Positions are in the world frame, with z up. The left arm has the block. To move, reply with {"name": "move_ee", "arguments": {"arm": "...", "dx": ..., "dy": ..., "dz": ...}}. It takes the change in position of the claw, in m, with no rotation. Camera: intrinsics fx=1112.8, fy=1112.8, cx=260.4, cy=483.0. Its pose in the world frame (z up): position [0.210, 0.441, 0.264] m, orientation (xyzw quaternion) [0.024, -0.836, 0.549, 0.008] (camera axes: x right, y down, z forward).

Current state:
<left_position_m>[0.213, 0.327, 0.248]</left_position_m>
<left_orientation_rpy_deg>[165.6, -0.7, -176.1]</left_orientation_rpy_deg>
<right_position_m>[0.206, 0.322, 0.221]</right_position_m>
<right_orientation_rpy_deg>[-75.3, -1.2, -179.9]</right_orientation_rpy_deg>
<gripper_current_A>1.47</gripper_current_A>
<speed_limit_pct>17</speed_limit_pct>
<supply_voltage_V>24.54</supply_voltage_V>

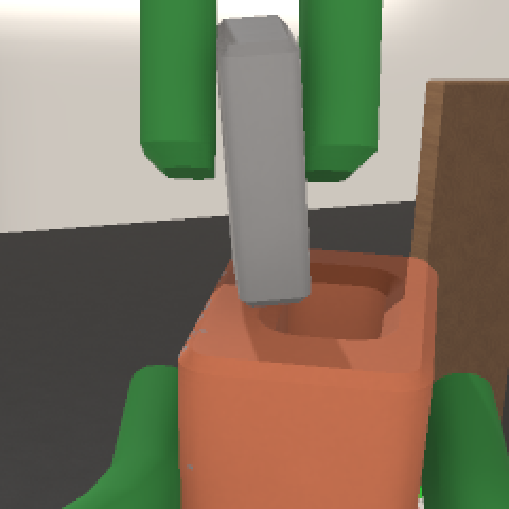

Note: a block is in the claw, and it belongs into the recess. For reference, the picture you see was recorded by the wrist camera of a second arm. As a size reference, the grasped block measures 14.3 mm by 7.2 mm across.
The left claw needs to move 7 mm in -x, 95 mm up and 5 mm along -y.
{"name": "move_ee", "arguments": {"arm": "left", "dx": -0.007, "dy": -0.005, "dz": 0.095}}
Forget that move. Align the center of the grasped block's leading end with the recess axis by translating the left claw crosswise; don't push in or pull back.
{"name": "move_ee", "arguments": {"arm": "left", "dx": -0.007, "dy": 0.002, "dz": 0.000}}
